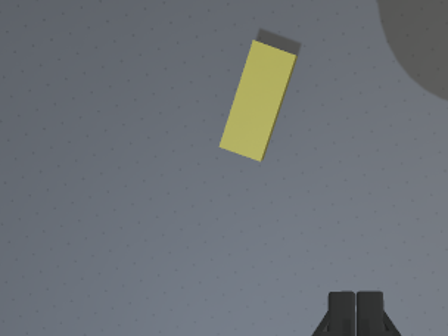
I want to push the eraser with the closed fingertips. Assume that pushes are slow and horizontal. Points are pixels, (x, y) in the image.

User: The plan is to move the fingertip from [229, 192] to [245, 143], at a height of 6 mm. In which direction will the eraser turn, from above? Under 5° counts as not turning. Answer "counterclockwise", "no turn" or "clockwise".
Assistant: no turn
